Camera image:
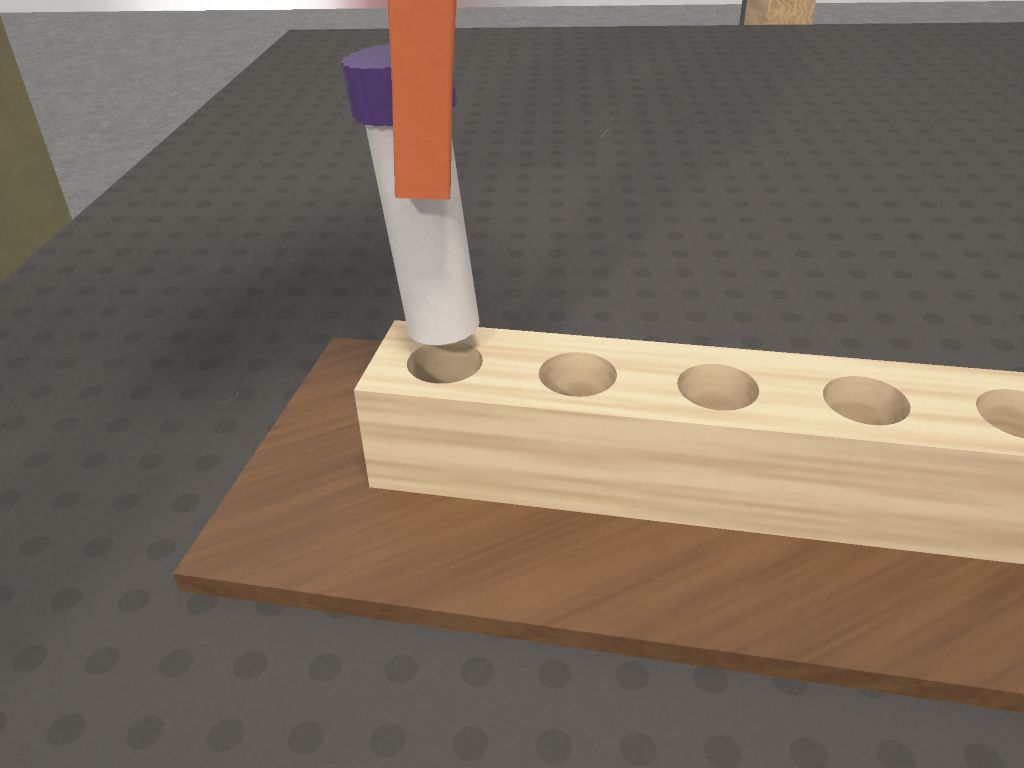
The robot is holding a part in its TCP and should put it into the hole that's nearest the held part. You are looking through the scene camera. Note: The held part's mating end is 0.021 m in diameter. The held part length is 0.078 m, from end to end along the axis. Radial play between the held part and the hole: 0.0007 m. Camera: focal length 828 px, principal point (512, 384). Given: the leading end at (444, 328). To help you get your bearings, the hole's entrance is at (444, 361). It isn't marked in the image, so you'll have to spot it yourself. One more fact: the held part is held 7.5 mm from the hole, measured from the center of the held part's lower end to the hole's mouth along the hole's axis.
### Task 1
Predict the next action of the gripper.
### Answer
Tilt the part's tail end 4.9° right, pivoting on its leading end. Shift the part 0.6 mm left and 6.1 mm to the near side. Then guide it straight in.
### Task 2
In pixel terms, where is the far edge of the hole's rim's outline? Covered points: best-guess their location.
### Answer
(443, 341)
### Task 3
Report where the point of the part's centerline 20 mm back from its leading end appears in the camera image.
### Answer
(433, 267)
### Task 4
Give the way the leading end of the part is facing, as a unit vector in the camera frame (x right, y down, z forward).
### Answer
[0.11, 0.82, 0.57]
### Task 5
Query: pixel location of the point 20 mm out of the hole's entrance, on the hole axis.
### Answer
(440, 302)
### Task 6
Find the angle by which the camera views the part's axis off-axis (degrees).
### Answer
60.0
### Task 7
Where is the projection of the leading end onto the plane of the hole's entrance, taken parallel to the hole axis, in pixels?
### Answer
(446, 350)
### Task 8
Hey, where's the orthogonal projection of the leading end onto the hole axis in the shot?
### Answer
(443, 340)
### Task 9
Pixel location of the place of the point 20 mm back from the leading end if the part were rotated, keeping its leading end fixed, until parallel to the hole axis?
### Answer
(439, 267)
